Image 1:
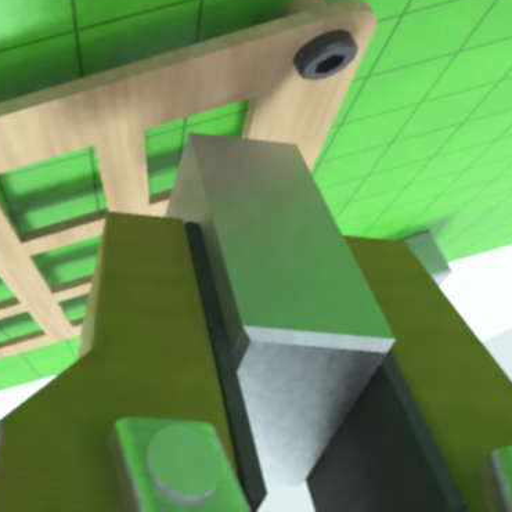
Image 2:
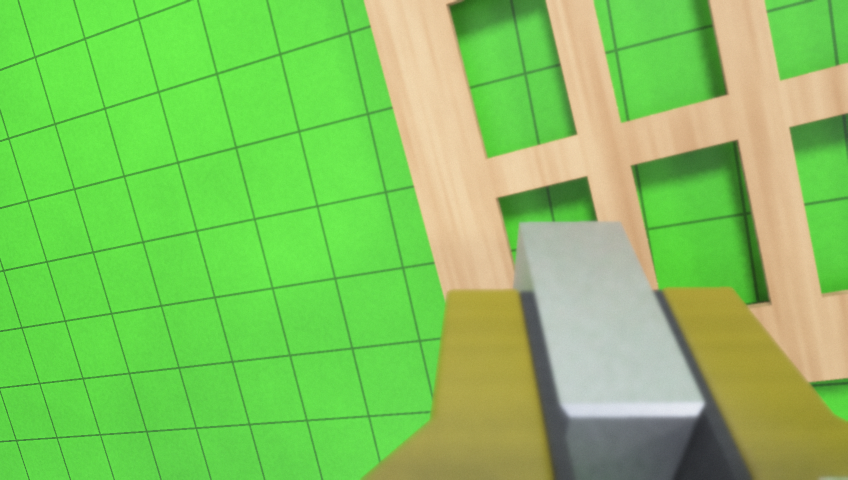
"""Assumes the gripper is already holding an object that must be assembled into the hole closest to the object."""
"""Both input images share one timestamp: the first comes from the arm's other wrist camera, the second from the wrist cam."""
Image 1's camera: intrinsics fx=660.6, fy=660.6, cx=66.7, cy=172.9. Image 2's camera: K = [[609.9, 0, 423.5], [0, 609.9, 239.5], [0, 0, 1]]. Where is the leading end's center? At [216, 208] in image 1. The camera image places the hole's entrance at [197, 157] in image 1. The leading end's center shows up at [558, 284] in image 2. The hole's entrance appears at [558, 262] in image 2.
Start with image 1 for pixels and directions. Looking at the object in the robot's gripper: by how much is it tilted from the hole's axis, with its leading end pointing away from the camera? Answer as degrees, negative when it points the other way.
30
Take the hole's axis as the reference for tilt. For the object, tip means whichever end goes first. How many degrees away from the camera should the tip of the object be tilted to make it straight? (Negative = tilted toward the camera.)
-30°
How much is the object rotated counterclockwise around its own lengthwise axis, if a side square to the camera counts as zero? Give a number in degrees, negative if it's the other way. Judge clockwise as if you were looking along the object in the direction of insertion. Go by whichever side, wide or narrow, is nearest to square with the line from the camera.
-27
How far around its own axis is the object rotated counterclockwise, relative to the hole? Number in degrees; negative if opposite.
-19
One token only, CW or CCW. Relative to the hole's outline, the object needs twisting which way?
CCW
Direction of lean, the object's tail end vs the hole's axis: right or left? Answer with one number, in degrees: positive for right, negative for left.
-4
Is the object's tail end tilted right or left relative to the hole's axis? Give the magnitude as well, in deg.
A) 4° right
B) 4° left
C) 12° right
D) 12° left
B
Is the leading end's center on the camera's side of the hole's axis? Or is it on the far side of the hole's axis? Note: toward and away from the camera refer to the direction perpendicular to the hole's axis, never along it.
camera's side
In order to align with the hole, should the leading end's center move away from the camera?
yes
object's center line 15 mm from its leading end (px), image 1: [243, 300]
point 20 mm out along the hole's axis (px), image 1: [256, 305]
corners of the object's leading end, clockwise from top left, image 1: [192, 134], [285, 145], [236, 270], [155, 263]
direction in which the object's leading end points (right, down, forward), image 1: [0.00, -0.59, 0.81]
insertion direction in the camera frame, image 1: [-0.25, -0.86, 0.44]
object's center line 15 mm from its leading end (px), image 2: [582, 370]
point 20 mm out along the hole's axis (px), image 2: [541, 302]
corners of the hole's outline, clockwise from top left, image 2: [495, 197], [587, 175], [623, 328], [532, 342]
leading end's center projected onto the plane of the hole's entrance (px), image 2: [563, 270]
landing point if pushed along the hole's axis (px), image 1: [194, 153]
